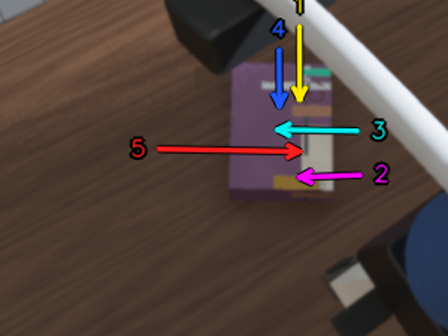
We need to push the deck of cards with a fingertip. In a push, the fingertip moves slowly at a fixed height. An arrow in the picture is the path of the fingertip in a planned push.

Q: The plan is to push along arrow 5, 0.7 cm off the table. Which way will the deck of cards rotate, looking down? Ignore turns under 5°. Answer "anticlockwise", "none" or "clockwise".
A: anticlockwise
